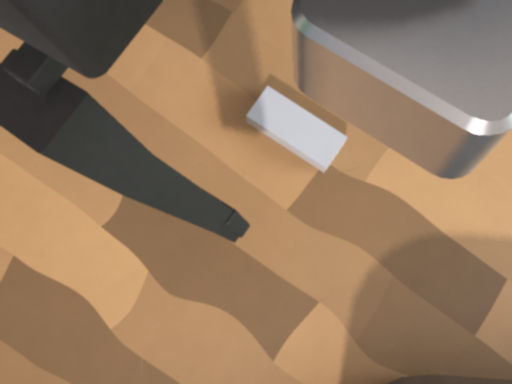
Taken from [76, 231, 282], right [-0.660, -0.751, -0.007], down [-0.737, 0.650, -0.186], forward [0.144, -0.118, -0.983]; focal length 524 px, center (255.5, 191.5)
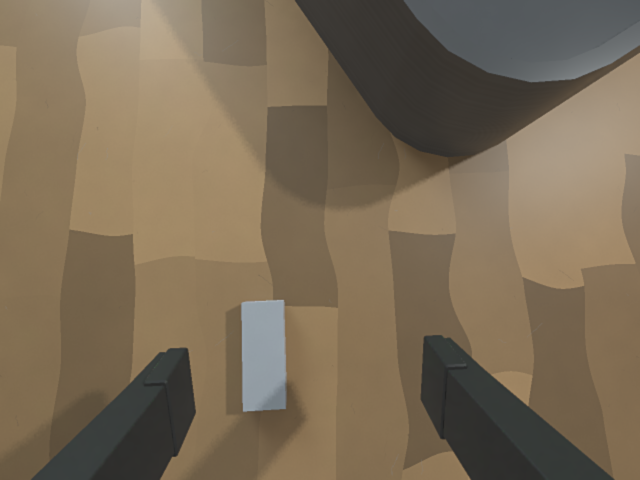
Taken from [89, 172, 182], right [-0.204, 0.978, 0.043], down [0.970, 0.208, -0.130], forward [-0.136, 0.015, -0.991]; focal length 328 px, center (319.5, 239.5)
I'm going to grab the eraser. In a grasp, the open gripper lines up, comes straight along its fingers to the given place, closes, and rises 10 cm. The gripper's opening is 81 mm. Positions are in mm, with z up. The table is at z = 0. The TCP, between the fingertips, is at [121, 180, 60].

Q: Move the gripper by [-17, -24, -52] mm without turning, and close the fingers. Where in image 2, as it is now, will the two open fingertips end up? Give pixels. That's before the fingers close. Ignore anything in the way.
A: [188, 307] and [346, 300]

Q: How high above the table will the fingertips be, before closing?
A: 8 mm

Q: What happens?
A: It's held firmly, and lifts cleanly.
